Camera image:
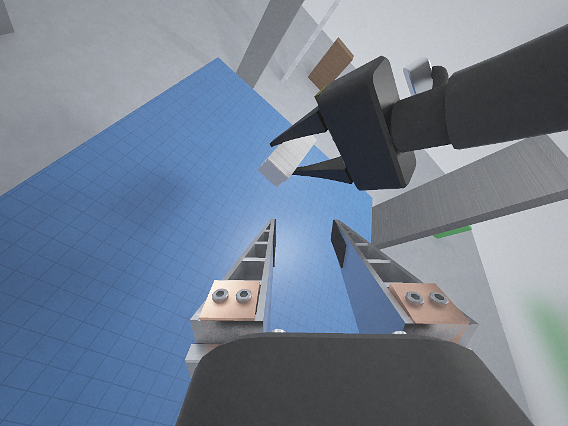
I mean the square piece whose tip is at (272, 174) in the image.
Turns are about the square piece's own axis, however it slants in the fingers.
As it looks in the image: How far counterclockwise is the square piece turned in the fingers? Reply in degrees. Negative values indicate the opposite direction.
+18
